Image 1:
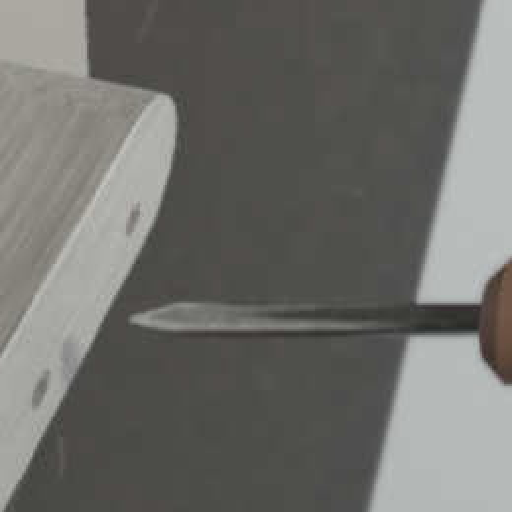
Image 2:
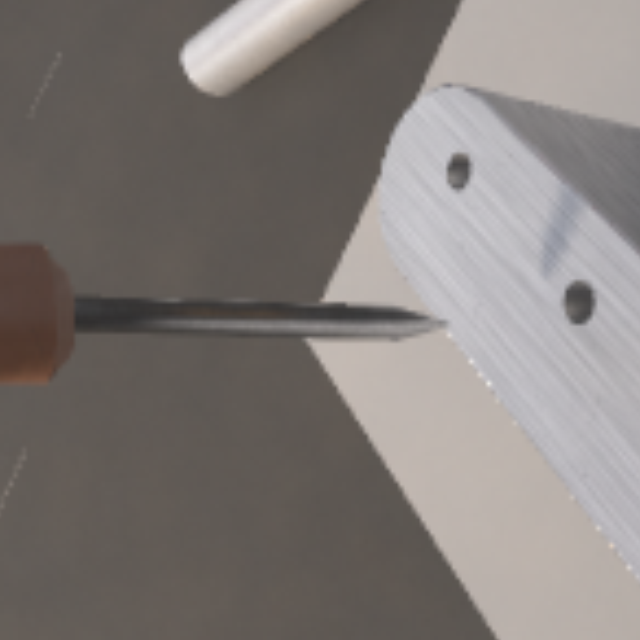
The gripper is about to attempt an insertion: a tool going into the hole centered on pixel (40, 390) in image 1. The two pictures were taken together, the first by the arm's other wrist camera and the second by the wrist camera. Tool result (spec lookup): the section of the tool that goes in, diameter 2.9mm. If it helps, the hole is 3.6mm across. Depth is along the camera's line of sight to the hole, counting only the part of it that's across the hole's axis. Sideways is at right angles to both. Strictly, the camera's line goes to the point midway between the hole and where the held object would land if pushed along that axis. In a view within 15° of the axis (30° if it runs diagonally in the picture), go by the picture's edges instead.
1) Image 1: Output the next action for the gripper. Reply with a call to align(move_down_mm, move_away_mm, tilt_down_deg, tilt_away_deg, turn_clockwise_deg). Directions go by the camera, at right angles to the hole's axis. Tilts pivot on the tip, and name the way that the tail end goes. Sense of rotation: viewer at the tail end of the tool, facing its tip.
align(7.2, 3.6, 10, 11, 0)
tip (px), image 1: (131, 319)
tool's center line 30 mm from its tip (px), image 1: (465, 319)
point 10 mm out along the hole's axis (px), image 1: (154, 411)
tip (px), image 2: (447, 324)
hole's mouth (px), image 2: (579, 302)
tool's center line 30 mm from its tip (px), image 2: (88, 314)
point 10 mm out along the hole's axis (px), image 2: (466, 276)
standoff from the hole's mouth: 6 mm
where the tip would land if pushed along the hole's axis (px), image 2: (515, 339)
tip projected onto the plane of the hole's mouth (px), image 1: (58, 306)
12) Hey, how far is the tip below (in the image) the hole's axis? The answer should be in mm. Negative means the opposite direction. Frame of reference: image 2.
4
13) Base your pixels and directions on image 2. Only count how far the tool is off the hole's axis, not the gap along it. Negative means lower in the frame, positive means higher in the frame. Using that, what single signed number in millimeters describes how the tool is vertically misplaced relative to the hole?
-4 mm
